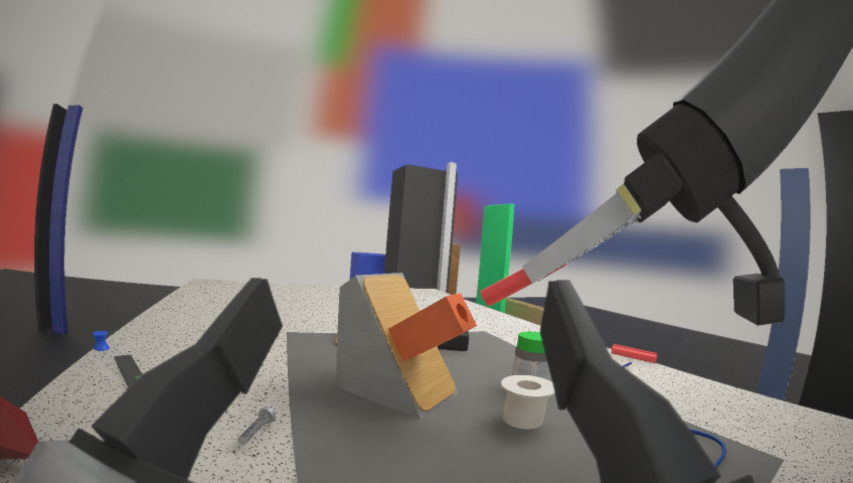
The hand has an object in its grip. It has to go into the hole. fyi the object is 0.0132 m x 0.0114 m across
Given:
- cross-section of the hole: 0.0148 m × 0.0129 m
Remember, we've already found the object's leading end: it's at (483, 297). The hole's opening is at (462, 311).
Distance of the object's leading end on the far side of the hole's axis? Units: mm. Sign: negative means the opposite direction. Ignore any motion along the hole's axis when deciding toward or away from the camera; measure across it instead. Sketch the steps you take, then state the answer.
Tip at (483, 297), hole at (462, 311)
Gap along the axis ≈ 13.1 mm
Pushed straight in, it lands at (469, 305)
Its miss has a component of 9.6 px away from the camera
Scale that way ≈ 0.57 px/mm
Offset = 9.6 / 0.57 = 16.8 mm
Answer: +16.8
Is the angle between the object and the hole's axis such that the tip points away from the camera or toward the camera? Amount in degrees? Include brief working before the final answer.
If it were straight, the object would be seen about 68° from end-on
It's seen about 80° from end-on
Its rear end leans 80 - 68 = 12° away from the camera, so its tip points toward the camera
Answer: Toward, 12 degrees
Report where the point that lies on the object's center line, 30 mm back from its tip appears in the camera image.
(519, 279)
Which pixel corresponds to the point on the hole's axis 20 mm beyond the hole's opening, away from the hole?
(484, 299)
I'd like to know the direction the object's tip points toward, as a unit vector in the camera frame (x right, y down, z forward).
[-0.85, 0.48, 0.24]
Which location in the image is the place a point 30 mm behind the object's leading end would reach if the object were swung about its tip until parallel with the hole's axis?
(517, 278)
